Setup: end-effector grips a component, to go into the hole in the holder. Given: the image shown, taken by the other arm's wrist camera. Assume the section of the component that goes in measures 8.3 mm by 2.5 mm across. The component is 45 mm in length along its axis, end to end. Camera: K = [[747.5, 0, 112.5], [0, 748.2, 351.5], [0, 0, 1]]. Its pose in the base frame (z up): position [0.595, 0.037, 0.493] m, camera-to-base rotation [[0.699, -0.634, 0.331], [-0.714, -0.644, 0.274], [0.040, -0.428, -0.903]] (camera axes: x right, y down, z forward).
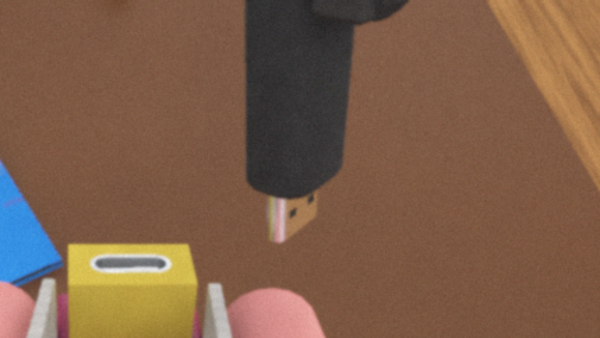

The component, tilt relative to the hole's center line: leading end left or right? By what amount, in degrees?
7.6 deg right

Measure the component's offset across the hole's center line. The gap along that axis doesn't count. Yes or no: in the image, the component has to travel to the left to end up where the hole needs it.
Yes

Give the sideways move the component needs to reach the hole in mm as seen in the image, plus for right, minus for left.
-18.5 mm

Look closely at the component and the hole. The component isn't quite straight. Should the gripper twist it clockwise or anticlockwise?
clockwise

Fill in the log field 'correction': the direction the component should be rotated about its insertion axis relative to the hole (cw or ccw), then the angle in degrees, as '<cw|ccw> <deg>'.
cw 42.9
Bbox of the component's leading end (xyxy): [266, 210, 316, 244]

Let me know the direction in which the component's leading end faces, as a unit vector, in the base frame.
[-0.16, -0.38, -0.91]

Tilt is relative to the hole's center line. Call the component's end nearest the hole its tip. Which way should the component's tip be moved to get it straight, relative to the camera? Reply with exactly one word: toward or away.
toward

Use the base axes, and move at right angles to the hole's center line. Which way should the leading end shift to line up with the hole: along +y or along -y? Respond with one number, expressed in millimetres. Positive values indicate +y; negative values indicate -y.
11.4
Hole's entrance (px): (130, 263)
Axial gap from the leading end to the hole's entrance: 2.9 mm
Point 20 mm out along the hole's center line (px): (137, 95)

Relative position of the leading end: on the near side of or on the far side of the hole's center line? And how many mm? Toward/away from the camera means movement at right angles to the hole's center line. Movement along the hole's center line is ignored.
7.4 mm to the far side

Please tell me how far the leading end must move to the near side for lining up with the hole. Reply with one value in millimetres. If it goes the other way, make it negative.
7.4

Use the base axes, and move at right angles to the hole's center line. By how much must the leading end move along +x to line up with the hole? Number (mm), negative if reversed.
-16.3

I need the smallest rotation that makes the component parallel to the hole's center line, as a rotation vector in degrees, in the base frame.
[3, 7, -4]
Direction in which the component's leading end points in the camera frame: [0.12, 0.74, 0.66]
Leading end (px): (291, 227)
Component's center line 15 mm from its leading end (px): (296, 108)

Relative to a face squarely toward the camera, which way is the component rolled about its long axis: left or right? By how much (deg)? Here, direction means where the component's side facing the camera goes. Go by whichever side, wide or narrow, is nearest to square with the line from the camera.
33.3 deg left
